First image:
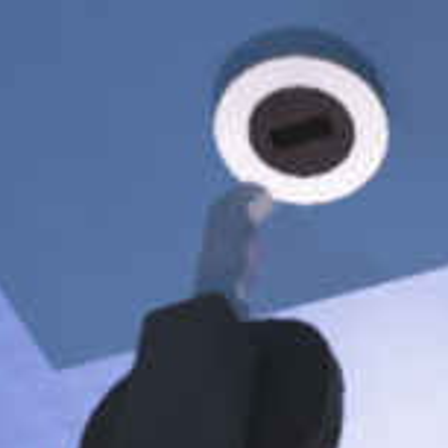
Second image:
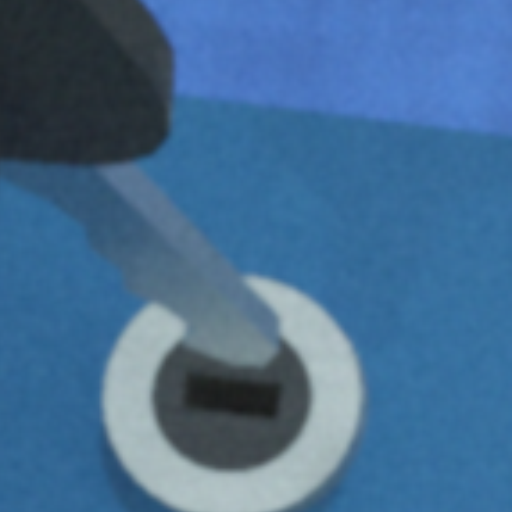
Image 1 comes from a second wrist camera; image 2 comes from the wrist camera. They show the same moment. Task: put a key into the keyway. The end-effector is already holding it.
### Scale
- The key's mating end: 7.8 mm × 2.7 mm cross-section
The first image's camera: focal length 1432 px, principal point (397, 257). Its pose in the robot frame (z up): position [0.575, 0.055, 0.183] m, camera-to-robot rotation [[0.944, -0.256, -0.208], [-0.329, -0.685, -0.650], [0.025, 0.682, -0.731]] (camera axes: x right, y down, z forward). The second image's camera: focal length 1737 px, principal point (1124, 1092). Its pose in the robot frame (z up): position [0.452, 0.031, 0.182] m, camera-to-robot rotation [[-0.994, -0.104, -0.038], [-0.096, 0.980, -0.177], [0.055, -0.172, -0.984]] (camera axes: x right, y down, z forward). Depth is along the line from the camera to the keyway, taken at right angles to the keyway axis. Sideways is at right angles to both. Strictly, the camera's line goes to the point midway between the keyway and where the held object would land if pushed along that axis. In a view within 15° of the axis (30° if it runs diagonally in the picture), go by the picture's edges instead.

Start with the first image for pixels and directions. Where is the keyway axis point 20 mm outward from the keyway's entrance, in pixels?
(290, 226)
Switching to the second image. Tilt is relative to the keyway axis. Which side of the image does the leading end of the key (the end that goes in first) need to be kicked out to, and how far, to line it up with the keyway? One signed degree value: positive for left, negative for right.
2°
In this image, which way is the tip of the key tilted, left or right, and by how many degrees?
Right, 2 degrees
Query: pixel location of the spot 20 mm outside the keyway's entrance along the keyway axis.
(108, 271)
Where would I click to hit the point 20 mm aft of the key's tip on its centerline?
(109, 213)
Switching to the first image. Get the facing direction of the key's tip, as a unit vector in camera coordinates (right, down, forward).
[0.00, -0.58, 0.82]
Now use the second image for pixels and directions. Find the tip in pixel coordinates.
(248, 348)
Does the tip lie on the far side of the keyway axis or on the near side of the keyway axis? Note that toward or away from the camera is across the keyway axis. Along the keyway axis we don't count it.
near side
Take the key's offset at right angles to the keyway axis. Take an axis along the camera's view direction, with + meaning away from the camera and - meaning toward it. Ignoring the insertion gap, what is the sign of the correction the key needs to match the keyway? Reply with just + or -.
+
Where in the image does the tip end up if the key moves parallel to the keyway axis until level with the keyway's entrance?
(304, 409)
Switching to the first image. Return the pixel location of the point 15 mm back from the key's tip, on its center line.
(234, 264)
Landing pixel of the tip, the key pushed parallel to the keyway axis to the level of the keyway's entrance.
(253, 143)
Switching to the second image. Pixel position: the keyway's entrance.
(232, 396)
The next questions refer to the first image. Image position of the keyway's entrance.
(301, 132)
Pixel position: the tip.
(246, 192)
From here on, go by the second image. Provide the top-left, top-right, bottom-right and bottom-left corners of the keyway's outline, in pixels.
(186, 373), (282, 384), (277, 419), (181, 408)
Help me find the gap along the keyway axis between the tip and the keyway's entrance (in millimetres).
11
